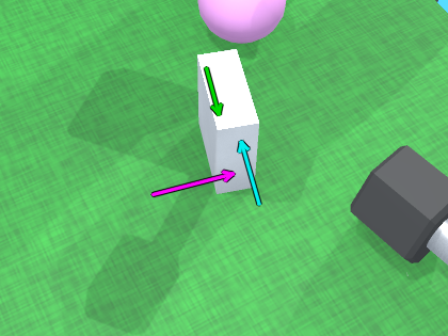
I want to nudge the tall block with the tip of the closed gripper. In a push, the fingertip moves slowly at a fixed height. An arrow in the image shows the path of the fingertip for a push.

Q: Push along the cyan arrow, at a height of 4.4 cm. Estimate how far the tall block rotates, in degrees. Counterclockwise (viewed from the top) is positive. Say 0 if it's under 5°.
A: 0
